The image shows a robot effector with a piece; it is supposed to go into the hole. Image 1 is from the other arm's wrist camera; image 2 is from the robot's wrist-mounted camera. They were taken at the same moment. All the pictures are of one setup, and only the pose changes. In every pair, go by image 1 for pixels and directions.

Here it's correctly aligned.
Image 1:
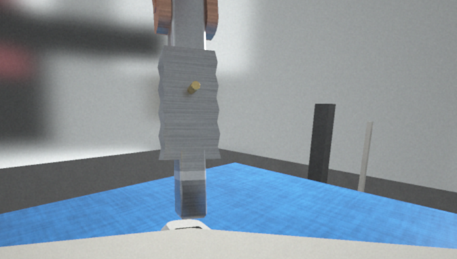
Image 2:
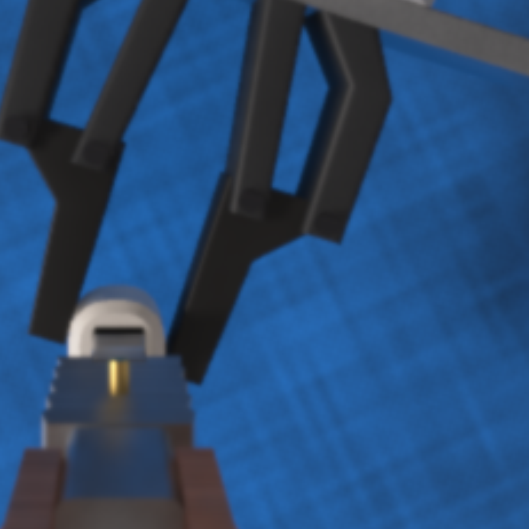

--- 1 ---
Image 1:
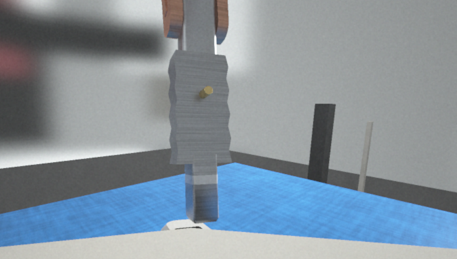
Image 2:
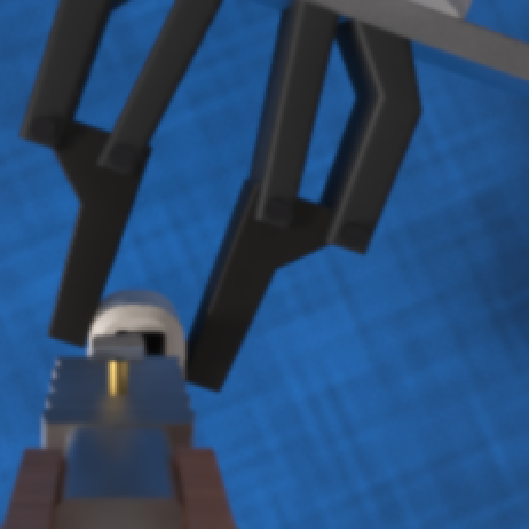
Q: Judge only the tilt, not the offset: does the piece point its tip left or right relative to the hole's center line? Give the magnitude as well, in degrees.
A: 0°

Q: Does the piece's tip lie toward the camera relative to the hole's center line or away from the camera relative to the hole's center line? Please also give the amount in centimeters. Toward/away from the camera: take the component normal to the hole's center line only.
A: 0.1 cm away
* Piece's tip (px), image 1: (201, 219)

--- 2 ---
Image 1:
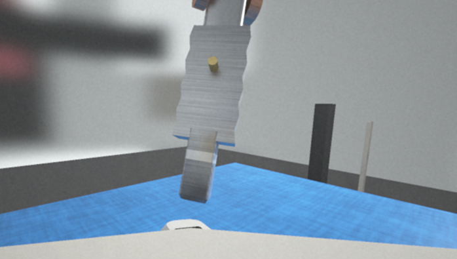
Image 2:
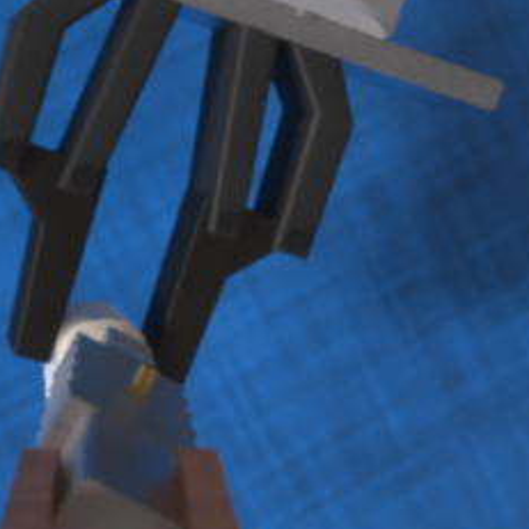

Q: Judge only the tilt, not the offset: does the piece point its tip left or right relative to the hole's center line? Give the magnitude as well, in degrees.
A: 11° left

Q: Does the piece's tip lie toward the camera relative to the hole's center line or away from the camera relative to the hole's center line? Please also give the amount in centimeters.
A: 0.5 cm toward
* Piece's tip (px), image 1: (194, 199)

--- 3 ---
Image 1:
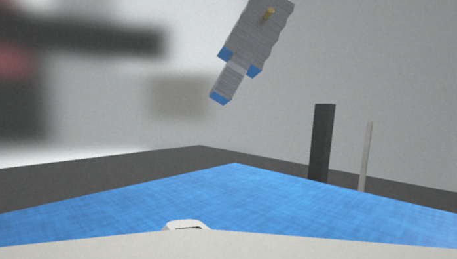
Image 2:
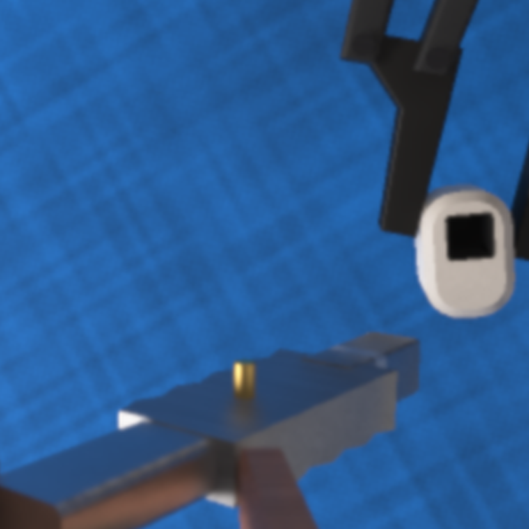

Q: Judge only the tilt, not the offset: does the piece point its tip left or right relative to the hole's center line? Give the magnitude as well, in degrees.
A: 29° left

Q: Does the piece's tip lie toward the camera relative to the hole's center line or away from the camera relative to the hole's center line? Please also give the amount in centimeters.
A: 1.9 cm away
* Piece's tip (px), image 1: (218, 98)
